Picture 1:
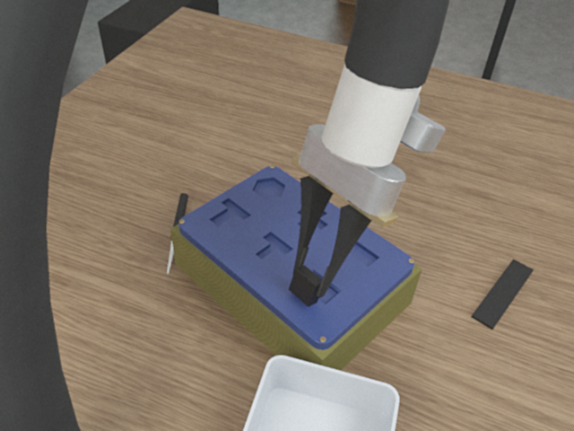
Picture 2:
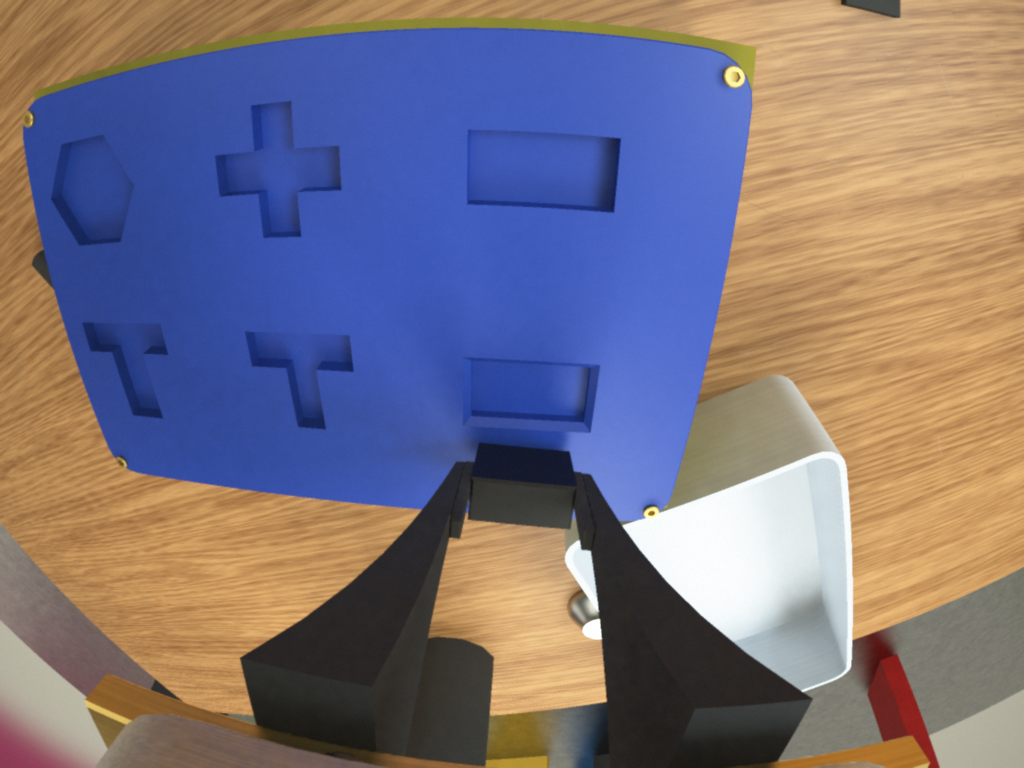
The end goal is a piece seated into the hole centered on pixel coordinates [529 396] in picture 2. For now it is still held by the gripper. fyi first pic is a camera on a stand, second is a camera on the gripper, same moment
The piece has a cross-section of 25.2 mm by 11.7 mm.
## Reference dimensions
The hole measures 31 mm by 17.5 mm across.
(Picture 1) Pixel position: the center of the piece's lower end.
(302, 296)

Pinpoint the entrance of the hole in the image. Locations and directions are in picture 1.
(319, 286)

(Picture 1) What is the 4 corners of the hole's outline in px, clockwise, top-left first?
(299, 281), (312, 271), (338, 290), (325, 301)

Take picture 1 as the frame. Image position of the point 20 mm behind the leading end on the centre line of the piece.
(308, 279)

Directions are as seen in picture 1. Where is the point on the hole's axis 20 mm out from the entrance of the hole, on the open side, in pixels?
(320, 271)

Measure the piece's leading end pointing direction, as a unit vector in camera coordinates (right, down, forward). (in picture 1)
[-0.25, 0.82, 0.51]

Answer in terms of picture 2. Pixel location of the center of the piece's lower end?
(522, 465)

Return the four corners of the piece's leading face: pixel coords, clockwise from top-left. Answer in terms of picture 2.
(481, 444), (566, 452), (562, 485), (478, 477)

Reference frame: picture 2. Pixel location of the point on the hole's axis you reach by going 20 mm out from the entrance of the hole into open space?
(527, 443)

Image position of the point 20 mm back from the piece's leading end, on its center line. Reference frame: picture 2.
(521, 496)

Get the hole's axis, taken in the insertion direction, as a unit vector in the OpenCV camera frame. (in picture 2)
[0.06, -0.52, 0.85]

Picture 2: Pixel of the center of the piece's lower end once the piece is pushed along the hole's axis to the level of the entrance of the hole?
(522, 458)

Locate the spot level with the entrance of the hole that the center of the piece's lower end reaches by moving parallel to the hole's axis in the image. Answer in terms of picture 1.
(302, 298)

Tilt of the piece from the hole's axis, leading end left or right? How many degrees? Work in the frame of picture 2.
left, 1 degree

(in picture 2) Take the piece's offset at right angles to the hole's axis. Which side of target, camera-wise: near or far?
Far.

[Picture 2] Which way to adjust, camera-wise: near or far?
Near.

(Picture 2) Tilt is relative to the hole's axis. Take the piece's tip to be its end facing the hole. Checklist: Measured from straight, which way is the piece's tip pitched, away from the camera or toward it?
The tip is pitched 17° away from the camera.

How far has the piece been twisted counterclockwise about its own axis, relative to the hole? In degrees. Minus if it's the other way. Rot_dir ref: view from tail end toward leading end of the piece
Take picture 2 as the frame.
-3

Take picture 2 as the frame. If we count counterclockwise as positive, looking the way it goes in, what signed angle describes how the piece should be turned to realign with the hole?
3°

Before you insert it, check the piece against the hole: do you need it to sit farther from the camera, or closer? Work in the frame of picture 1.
Farther
